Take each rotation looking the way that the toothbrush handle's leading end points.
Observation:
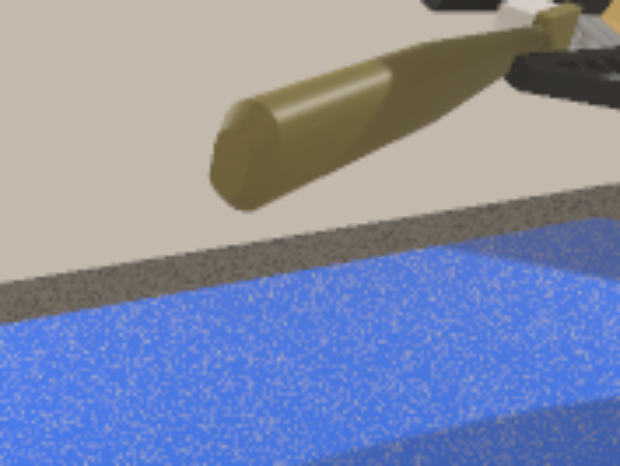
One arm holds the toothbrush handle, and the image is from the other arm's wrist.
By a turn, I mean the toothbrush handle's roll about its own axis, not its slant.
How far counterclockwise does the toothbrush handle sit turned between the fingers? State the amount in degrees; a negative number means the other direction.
-18.3

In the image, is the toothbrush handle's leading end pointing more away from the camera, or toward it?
Toward
